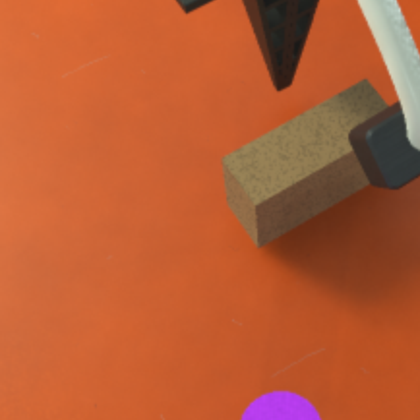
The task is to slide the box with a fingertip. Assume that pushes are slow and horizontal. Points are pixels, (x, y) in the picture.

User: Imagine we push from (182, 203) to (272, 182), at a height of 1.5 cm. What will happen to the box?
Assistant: It slides along with almost no turn.

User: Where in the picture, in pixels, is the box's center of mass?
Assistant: (311, 164)
